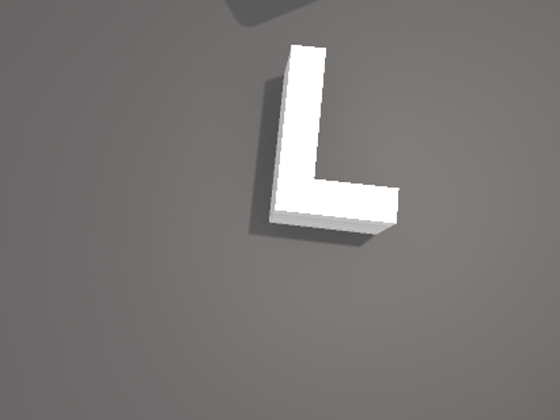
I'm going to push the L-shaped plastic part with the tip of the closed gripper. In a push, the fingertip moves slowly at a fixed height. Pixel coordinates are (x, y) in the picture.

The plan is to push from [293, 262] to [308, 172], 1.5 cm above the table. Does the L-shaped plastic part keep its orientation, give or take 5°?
Yes.
